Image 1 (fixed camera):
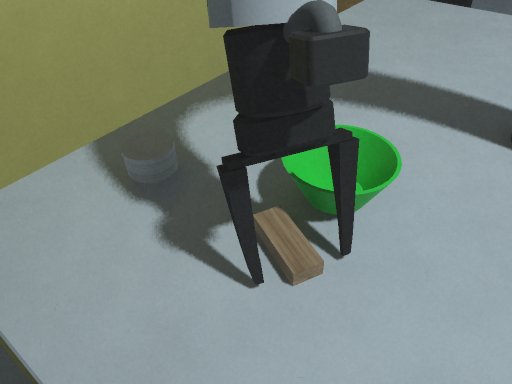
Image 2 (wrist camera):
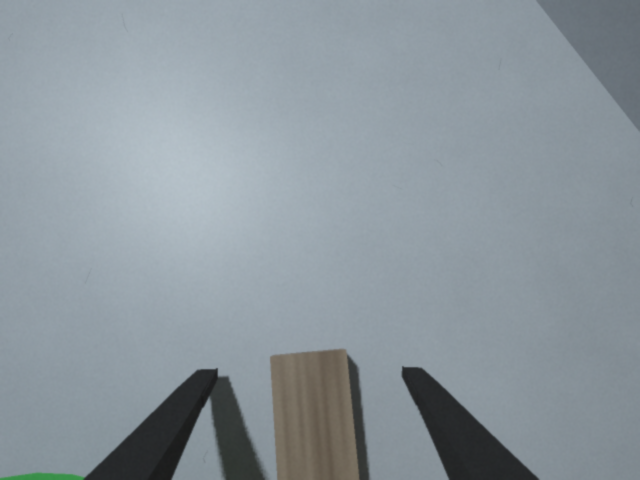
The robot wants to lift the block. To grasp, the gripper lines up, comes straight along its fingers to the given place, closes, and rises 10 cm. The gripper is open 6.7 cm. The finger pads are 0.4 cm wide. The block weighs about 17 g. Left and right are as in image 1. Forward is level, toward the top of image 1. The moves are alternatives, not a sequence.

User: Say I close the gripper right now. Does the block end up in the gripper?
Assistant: Yes

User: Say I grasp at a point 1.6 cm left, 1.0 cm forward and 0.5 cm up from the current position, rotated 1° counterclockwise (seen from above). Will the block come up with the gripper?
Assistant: Yes

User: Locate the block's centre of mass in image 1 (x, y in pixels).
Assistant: [286, 242]

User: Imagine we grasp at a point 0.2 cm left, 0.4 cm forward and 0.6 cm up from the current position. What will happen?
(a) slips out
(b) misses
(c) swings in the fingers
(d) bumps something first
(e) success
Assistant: e

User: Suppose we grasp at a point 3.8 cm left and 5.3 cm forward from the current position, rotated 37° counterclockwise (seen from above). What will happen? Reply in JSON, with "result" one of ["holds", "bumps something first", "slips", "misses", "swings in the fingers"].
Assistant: {"result": "slips"}

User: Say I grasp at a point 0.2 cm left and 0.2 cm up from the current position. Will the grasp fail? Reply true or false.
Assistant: false

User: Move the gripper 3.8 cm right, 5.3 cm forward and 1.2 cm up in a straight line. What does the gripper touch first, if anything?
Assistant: The bowl
